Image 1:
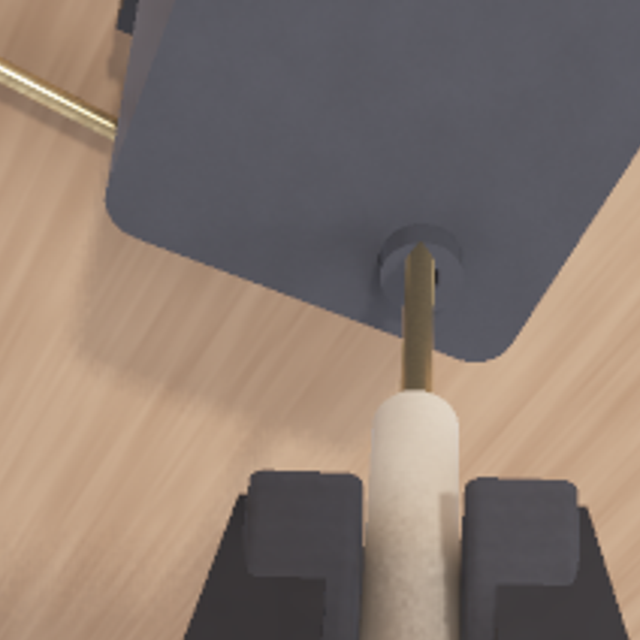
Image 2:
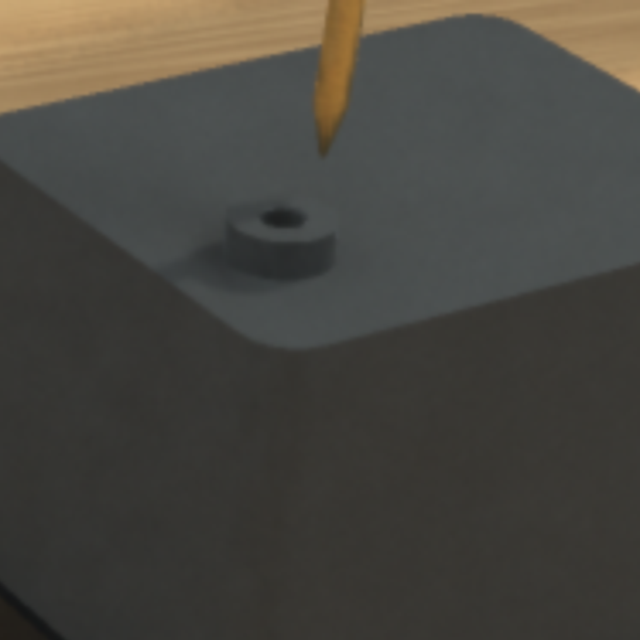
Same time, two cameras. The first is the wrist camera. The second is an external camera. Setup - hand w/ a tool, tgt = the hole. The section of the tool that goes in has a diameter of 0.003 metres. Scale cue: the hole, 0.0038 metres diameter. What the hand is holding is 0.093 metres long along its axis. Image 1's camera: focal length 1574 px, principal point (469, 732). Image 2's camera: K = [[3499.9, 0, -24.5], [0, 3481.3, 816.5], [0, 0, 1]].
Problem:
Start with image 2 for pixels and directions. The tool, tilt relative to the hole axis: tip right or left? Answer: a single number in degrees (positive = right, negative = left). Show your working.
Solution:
Tip at (322, 158)
10 mm back along its center line: (341, 37)
If it were straight, that would be at (334, 43)
The difference has a component of 6.0 px right
At about 12.48 px/mm, that's 6.0 / 12.48 = 0.5 mm
Its back end leans asin(0.5 / 10) = 3° that way, so its tip points left
So: -3

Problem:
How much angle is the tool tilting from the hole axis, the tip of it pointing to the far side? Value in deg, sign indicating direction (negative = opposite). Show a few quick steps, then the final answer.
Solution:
Tip at (322, 158)
10 mm back along its center line: (341, 37)
If it were straight, that would be at (334, 43)
The difference has a component of 8.1 px to the far side
At about 4.84 px/mm, that's 8.1 / 4.84 = 1.7 mm
Its back end leans asin(1.7 / 10) = 10° that way, so its tip points to the near side
So: -10

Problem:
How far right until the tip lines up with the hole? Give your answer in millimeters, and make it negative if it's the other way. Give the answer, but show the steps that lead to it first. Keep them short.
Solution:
Tip at (322, 158), hole at (282, 217)
Gap along the axis ≈ 2.7 mm
Pushed straight in, it lands at (319, 189)
Its miss has a component of 33.3 px right
Scale that way ≈ 12.29 px/mm
Offset = 33.3 / 12.29 = 2.7 mm
So: -2.7

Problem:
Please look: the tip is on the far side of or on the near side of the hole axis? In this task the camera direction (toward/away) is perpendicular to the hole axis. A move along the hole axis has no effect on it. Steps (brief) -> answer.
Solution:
Image 2: tip at (322, 158), hole at (282, 217)
Image 1: tip at (420, 243), hole at (421, 278)
Let g be the gap along the axis, d the offset away from image 2's camera, and s the offset to the right in image 2
s ≈ 2.7 mm
In image 2 it looks 5.0 mm out along the axis: 0.9 g + 0.43 d = 5.0
In image 1 it looks -3.6 mm out along the axis: 0.6 g - 0.73 d - 0.33 s = -3.6
Solving: g = 2.7 mm, d = 5.9 mm
So: far side

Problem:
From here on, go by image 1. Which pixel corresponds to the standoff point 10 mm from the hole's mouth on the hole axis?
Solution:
(423, 337)

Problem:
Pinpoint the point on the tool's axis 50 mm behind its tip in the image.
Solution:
(412, 522)

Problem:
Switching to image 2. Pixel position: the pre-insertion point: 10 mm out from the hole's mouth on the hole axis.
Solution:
(294, 102)

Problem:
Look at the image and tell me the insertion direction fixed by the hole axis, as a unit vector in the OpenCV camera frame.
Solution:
[-0.04, 0.81, 0.58]

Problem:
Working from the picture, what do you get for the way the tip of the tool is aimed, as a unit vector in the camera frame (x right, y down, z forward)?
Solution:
[-0.11, 0.89, 0.44]

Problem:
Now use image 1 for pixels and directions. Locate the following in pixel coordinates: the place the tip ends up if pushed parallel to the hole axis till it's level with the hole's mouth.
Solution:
(420, 227)
